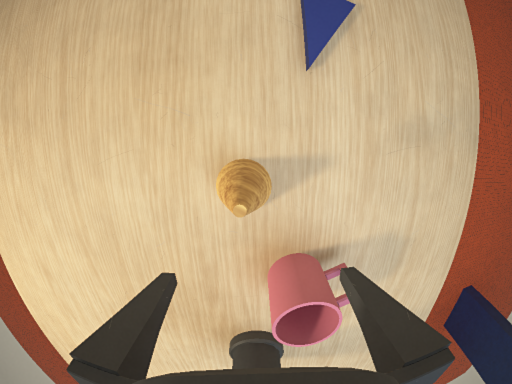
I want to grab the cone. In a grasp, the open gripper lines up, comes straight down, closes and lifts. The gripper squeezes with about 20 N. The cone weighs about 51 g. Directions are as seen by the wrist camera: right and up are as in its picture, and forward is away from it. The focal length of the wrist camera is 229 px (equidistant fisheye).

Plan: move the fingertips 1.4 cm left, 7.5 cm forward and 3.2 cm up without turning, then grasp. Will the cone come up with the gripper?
Yes

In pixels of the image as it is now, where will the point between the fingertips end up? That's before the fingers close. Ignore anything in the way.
(239, 205)

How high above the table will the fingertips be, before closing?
6.7 cm

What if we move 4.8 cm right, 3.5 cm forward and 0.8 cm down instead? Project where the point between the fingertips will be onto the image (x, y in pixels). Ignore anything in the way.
(330, 267)

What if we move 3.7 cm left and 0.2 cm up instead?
(184, 272)

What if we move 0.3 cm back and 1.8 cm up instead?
(258, 245)

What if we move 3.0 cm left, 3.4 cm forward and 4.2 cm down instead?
(214, 315)
